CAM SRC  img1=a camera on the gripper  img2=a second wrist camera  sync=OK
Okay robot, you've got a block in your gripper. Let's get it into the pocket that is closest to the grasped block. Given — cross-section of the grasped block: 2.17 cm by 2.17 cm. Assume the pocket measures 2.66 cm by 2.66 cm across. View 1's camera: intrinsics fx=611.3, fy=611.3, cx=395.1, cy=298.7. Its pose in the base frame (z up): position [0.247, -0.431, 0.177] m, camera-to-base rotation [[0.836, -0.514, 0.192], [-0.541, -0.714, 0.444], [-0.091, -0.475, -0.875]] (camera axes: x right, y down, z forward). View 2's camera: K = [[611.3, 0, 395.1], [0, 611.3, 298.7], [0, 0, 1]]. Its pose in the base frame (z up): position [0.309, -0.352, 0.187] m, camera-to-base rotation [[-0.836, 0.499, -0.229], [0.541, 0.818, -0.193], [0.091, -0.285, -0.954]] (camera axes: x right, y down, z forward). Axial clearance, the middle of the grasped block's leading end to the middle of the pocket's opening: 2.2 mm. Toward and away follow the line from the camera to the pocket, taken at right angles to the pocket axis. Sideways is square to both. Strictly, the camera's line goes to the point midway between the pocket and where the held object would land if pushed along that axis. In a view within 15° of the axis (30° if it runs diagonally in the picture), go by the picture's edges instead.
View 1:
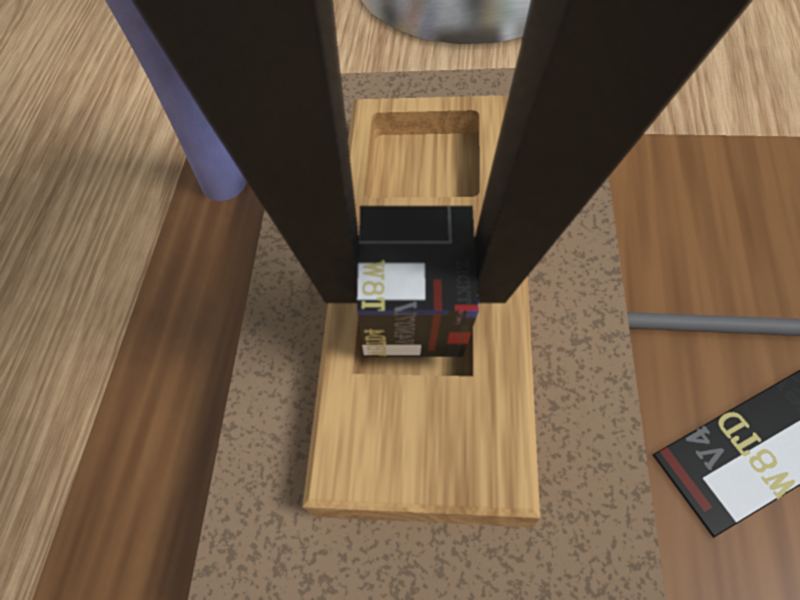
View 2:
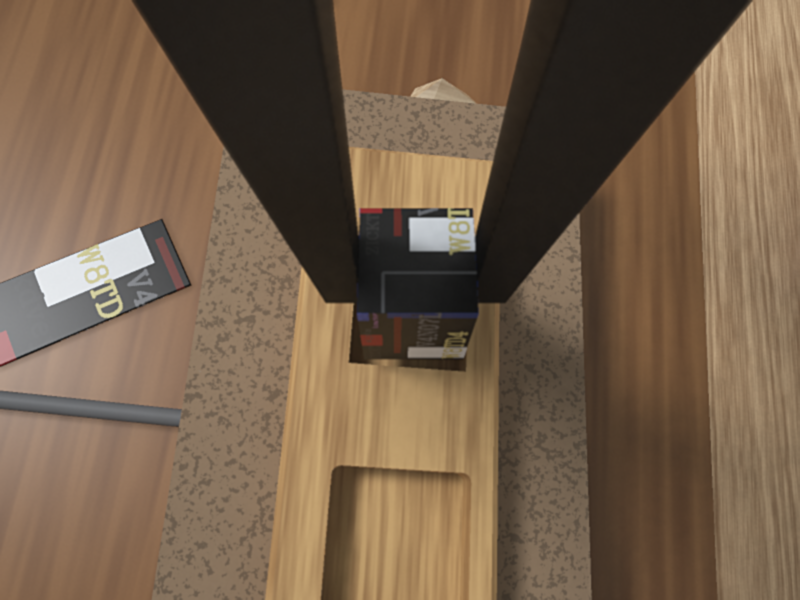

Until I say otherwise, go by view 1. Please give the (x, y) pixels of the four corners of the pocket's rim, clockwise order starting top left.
(362, 270), (473, 271), (473, 376), (352, 373)
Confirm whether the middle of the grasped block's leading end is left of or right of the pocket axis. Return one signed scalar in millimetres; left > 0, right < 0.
0.1
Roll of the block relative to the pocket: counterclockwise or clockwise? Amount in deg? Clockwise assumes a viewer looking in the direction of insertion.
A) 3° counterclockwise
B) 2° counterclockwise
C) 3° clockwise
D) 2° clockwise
A
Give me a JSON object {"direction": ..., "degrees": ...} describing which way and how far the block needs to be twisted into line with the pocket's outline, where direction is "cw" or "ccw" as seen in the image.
{"direction": "cw", "degrees": 3}
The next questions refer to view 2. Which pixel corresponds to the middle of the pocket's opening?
(410, 310)
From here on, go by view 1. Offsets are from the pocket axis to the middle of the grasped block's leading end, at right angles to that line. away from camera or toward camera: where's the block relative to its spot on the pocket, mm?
away from camera, 1.3 mm
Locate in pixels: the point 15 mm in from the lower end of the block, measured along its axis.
(415, 284)
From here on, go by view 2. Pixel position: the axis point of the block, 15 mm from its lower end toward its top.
(415, 286)
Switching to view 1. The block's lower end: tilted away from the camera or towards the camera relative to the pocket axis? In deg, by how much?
7° away
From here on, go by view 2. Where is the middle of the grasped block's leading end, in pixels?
(413, 313)
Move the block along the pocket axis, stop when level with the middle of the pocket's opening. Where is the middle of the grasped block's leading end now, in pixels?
(412, 316)
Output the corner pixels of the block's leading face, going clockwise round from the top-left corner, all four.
(366, 270), (459, 270), (463, 359), (364, 359)
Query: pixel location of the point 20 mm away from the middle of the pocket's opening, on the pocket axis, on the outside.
(422, 283)
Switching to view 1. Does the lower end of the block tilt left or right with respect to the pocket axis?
left
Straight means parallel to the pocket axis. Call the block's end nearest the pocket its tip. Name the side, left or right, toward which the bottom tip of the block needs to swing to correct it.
right
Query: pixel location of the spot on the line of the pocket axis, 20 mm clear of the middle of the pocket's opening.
(408, 276)
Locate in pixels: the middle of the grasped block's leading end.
(413, 311)
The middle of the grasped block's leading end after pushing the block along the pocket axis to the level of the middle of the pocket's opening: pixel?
(413, 315)
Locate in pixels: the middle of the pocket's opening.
(415, 320)
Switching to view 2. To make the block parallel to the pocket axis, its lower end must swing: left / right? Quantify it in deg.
7° left
